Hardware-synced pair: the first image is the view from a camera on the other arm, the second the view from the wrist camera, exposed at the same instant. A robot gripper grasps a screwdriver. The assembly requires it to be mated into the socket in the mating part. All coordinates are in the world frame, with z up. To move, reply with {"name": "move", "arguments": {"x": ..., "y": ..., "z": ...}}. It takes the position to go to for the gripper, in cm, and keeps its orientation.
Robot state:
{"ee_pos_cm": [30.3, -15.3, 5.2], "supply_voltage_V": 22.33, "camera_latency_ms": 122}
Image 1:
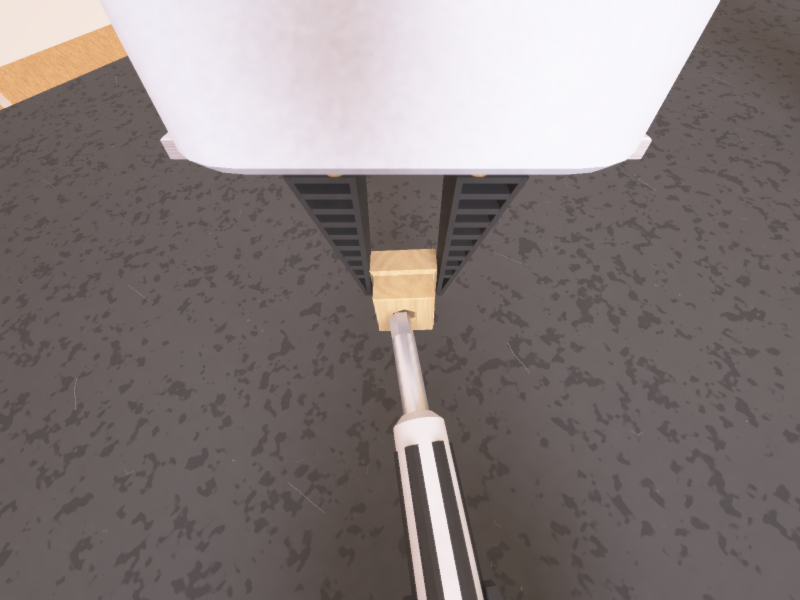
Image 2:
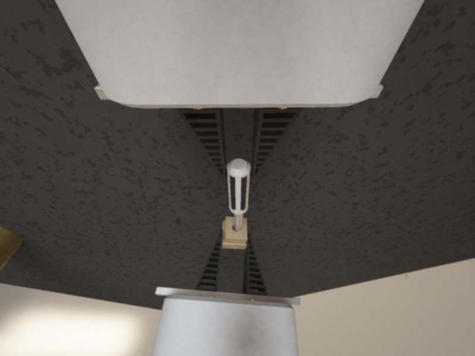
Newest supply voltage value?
22.33 V
